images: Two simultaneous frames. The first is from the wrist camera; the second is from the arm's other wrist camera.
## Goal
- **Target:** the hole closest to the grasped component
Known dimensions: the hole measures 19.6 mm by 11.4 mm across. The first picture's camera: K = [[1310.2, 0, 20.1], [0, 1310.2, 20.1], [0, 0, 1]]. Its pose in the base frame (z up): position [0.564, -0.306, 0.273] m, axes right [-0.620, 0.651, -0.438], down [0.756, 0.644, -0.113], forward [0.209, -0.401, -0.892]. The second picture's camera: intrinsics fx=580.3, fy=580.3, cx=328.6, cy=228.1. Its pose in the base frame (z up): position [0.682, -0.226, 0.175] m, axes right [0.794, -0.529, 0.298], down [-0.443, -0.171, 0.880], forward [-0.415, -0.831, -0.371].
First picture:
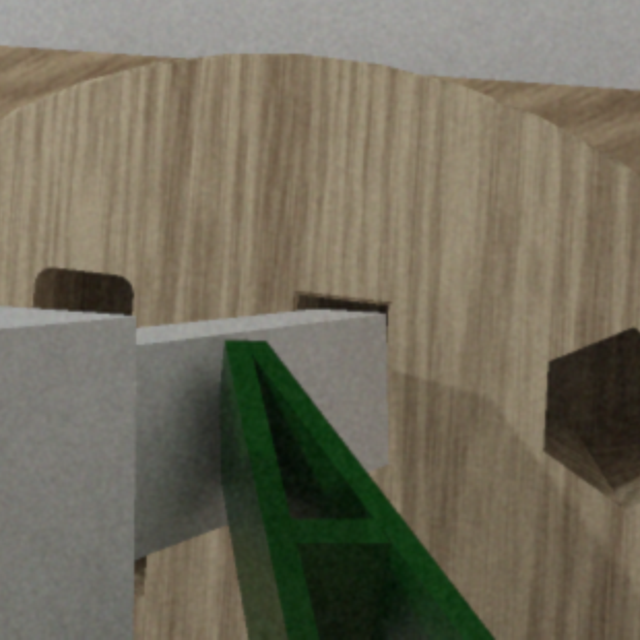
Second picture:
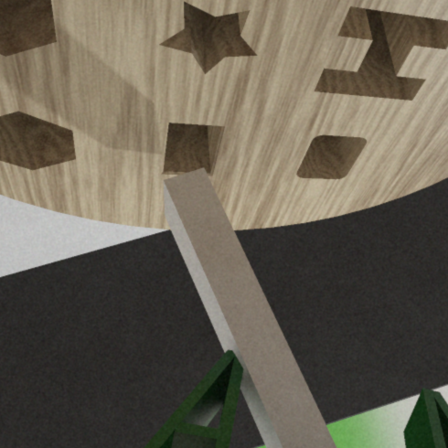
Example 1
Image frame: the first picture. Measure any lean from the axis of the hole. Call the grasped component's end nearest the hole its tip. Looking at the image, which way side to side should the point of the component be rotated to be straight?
Left
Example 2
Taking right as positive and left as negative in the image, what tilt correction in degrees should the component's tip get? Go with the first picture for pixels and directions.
-19°
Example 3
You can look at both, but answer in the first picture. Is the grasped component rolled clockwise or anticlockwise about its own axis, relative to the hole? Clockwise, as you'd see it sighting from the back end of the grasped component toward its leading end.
anticlockwise
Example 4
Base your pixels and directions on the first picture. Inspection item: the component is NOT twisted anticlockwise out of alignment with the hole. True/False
False
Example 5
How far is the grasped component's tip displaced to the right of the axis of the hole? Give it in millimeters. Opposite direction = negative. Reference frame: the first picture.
2
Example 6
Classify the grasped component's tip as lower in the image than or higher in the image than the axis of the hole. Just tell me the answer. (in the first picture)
higher
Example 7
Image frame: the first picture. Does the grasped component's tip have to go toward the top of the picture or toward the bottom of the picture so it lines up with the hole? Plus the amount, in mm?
down, 1 mm
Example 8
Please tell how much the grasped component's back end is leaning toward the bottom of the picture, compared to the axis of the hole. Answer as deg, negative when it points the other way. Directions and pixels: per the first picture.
-3
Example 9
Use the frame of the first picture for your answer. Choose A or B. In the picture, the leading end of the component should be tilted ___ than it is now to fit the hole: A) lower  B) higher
B
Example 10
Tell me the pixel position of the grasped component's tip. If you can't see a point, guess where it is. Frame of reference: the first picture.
[350, 384]
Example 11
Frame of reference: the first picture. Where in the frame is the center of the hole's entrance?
[337, 377]
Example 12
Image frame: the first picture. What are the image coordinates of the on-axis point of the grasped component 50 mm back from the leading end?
[135, 434]
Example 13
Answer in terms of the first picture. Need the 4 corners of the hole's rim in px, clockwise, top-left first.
[297, 295], [388, 305], [378, 463], [287, 449]
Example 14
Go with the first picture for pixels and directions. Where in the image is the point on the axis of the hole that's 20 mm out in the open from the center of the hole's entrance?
[328, 405]
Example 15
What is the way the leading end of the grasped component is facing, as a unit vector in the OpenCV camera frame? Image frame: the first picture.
[0.59, 0.13, 0.80]
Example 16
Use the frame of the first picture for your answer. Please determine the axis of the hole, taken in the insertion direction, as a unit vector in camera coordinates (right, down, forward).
[0.28, 0.10, 0.95]
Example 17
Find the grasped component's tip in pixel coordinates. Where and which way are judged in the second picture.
[183, 192]
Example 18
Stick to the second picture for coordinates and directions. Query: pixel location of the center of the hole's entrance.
[191, 151]
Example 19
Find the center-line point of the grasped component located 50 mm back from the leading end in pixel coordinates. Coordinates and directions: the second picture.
[278, 400]
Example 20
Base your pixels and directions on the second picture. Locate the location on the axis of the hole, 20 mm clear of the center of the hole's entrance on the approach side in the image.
[195, 228]
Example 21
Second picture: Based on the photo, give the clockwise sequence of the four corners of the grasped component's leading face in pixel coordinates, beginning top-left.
[163, 180], [204, 167], [201, 203], [164, 215]
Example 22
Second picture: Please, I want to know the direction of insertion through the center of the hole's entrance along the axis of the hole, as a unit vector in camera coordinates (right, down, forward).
[-0.14, -0.89, 0.43]
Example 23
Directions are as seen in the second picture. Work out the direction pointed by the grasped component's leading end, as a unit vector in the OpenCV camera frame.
[-0.45, -0.85, 0.28]
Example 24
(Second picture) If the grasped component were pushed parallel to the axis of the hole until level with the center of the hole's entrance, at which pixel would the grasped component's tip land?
[181, 153]
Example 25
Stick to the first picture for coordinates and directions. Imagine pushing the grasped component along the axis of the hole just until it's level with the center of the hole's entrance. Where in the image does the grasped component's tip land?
[354, 371]
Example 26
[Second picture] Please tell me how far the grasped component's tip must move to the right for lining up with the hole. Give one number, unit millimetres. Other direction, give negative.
2
